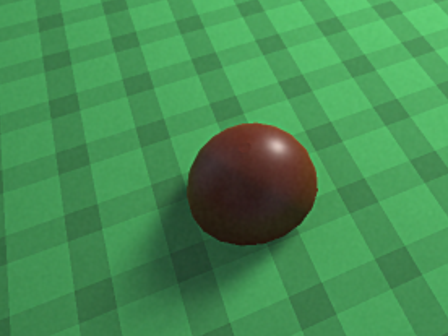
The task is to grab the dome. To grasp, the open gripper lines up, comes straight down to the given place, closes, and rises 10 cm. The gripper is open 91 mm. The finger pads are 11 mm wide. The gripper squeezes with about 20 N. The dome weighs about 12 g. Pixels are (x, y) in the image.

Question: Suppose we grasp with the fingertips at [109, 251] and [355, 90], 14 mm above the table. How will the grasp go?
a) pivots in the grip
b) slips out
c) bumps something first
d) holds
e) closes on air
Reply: b
